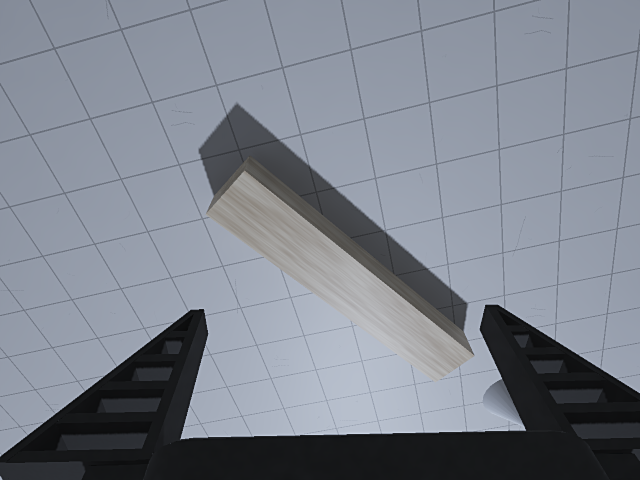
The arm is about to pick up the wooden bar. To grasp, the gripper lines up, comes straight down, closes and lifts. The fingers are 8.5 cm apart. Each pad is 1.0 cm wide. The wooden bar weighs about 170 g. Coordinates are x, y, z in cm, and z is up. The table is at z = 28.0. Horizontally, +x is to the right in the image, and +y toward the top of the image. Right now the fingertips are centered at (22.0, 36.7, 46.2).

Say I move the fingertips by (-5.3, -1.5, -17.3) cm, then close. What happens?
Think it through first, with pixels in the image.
Open fingertips: (182, 167) and (310, 165)
Their height above the table: 0.9 cm
Way in: clear.
The fingers overlap it by 2.0 cm from their tips.
They meet a corner or a slope.
That's too steep for friction to hold.
Answer: It slips out as the fingers close.

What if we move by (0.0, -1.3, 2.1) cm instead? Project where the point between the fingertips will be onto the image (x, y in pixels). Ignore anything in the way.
(349, 404)

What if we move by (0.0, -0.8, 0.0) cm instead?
(344, 339)

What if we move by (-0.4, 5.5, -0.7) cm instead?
(332, 136)

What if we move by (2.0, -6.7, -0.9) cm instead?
(389, 431)

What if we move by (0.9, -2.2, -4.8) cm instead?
(357, 285)

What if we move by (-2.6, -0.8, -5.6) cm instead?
(274, 247)

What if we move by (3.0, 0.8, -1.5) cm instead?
(433, 271)

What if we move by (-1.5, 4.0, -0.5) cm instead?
(292, 191)
